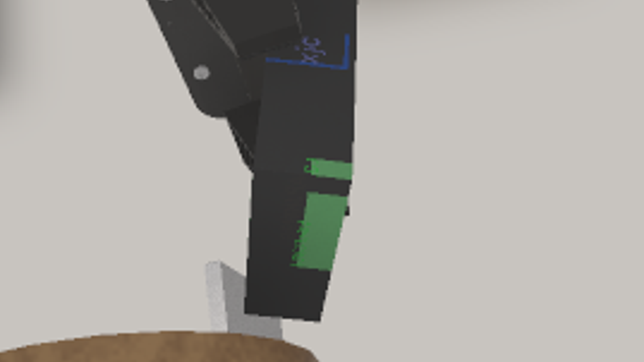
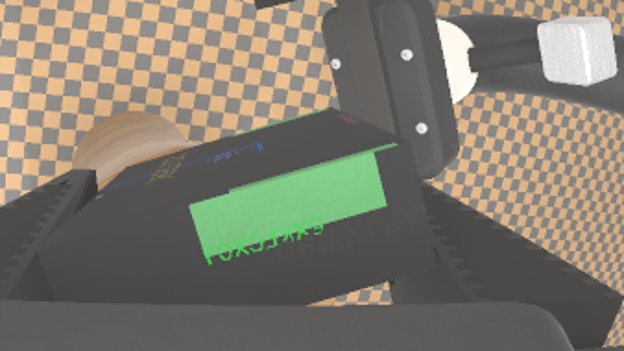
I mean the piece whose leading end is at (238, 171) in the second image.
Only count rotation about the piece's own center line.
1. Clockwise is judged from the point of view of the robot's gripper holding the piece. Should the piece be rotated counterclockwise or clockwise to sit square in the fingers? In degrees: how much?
17° clockwise
